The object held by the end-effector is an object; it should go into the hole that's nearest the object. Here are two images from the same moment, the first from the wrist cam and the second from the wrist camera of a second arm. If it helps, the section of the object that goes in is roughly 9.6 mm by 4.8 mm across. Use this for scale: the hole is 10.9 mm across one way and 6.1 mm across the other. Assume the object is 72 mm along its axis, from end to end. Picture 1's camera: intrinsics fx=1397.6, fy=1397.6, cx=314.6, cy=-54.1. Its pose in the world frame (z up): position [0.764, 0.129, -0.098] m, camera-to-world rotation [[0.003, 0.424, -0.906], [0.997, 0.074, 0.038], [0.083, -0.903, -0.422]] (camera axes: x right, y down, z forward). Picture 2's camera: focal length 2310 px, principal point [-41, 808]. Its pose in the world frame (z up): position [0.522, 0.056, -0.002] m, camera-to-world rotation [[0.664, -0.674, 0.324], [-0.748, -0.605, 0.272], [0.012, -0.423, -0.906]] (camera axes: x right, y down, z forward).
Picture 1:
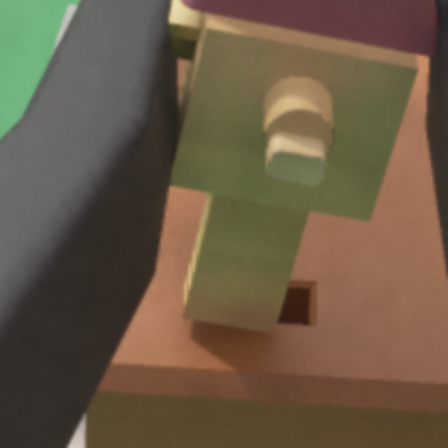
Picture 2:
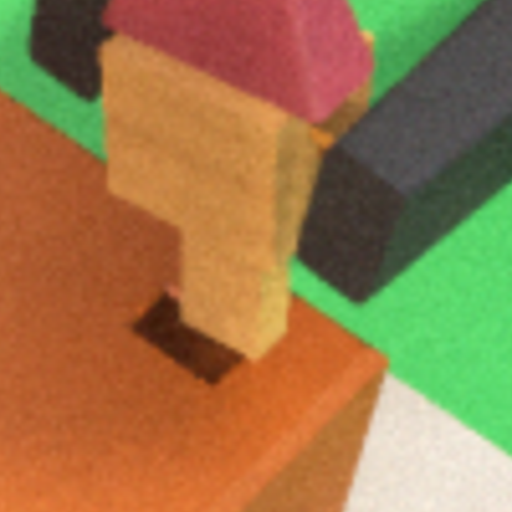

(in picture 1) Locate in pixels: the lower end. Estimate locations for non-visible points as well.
[228, 310]
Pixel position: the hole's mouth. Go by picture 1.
[260, 299]
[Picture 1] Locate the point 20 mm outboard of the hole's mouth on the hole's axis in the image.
[273, 139]
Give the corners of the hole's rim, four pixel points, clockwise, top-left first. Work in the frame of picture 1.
[210, 277], [311, 284], [311, 322], [206, 315]
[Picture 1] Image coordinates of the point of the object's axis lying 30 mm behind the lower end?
[295, 66]
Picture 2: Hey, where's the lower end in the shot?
[234, 328]
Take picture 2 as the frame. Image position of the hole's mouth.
[189, 334]
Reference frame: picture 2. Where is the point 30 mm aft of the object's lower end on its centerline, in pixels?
[235, 98]
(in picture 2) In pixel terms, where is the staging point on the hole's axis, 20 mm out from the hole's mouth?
[210, 205]
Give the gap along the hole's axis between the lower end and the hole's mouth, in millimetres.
1 mm
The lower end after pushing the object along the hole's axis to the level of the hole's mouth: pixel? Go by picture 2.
[233, 333]
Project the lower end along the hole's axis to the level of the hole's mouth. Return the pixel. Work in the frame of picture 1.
[227, 317]
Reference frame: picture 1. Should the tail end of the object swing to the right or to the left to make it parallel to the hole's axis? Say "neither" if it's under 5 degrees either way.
Left
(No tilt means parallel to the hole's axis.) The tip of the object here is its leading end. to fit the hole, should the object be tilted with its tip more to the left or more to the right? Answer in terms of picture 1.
right
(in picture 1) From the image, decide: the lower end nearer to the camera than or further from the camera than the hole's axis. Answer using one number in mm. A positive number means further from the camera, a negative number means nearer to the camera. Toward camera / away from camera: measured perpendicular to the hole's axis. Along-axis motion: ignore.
-3
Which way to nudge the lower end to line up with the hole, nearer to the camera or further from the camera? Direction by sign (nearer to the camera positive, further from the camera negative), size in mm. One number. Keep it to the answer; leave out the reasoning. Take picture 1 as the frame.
-3
